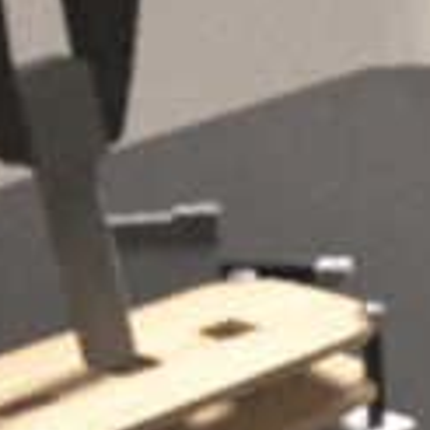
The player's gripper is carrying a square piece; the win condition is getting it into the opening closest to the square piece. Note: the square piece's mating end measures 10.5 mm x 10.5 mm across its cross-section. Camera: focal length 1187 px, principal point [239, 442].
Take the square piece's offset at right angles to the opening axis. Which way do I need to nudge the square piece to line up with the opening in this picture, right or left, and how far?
Right, 4.3 mm
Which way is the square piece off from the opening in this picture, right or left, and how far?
Left, 4.3 mm
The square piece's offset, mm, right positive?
-4.3 mm
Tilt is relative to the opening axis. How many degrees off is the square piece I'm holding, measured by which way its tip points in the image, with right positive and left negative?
4°
